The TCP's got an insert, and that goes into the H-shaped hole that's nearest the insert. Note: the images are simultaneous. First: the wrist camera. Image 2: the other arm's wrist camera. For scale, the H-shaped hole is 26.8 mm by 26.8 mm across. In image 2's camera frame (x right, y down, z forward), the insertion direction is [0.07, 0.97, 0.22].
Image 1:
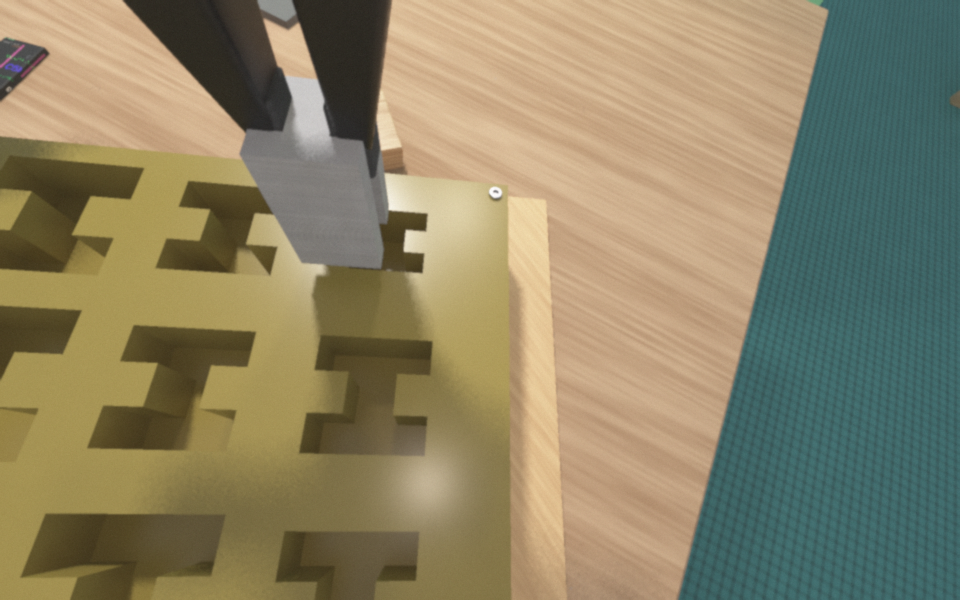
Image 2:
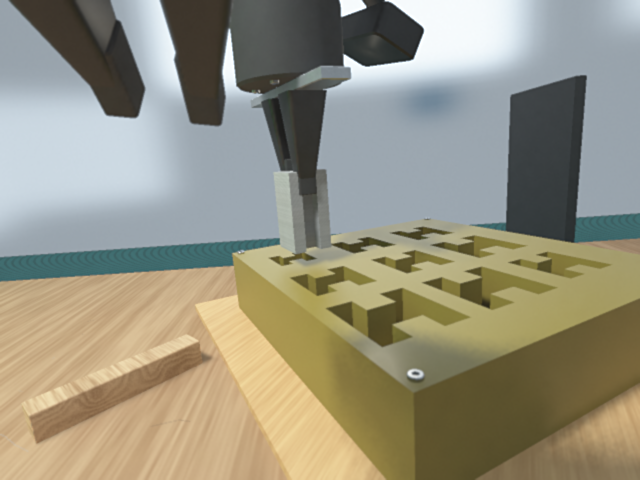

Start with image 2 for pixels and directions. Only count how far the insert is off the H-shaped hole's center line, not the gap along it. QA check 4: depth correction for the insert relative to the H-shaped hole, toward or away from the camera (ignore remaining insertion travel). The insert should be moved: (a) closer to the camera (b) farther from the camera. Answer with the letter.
b
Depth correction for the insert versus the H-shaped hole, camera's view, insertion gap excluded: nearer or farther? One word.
farther
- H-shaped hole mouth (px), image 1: (389, 239)
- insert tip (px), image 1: (347, 233)
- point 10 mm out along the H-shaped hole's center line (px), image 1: (387, 224)
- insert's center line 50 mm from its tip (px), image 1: (310, 120)
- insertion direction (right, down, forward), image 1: [-0.13, 0.40, 0.91]
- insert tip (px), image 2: (305, 246)
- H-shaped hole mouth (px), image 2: (292, 258)
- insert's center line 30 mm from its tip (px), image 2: (301, 202)
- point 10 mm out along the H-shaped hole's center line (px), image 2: (291, 244)
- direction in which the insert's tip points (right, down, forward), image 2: [0.07, 0.97, 0.22]
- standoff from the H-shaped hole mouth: 10.0 mm
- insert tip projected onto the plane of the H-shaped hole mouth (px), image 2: (306, 261)
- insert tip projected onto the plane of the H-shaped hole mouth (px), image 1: (352, 247)
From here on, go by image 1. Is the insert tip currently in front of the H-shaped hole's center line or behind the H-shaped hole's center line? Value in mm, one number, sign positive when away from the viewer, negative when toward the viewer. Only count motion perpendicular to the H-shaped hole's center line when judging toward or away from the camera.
-0.5
